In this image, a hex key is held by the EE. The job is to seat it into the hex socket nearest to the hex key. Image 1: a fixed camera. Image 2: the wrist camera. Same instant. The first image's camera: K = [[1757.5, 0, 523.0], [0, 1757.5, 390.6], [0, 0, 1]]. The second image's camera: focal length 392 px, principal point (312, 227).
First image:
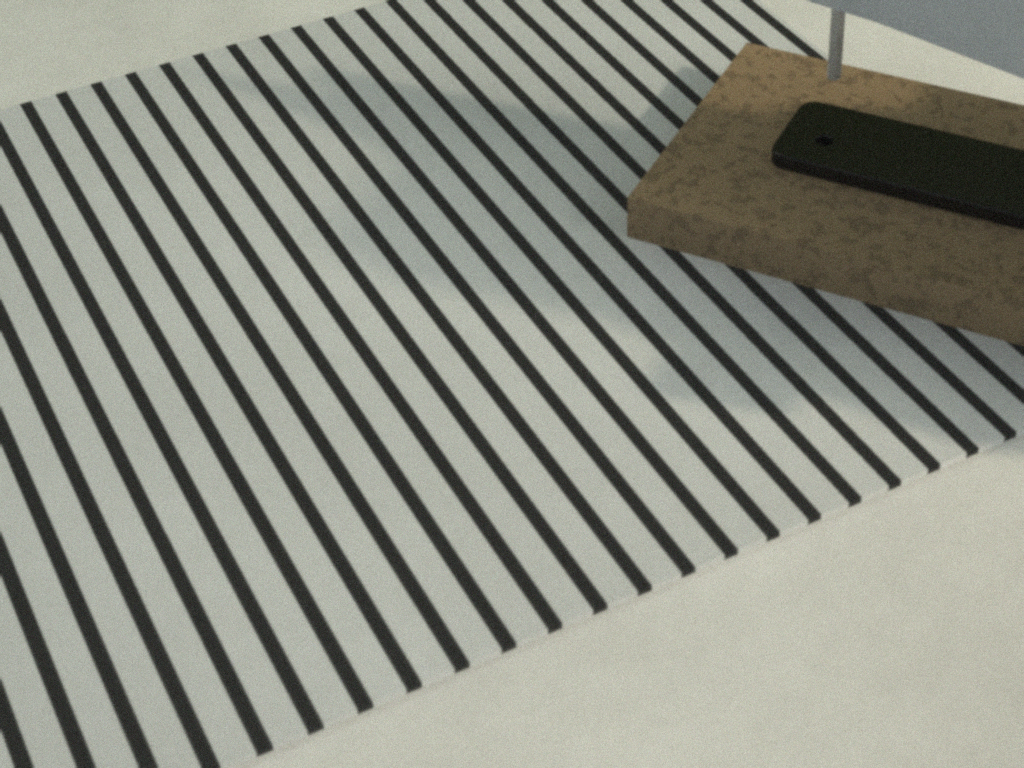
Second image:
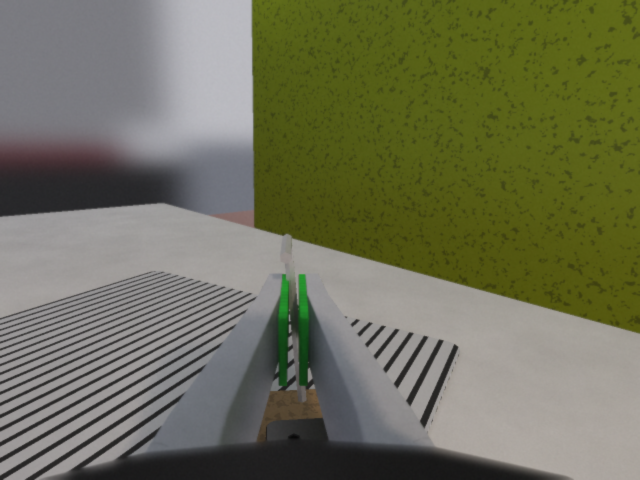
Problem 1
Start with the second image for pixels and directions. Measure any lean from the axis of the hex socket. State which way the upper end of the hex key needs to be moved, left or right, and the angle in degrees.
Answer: Right, 5 degrees
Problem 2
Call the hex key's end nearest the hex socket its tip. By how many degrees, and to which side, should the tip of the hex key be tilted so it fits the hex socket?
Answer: 5° to the left
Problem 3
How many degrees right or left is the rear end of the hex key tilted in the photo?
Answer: 5° left.
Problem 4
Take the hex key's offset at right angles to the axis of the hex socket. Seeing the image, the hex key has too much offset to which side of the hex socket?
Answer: The right
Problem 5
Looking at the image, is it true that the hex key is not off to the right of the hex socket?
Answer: No
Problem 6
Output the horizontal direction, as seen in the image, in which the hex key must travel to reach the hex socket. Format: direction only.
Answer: left
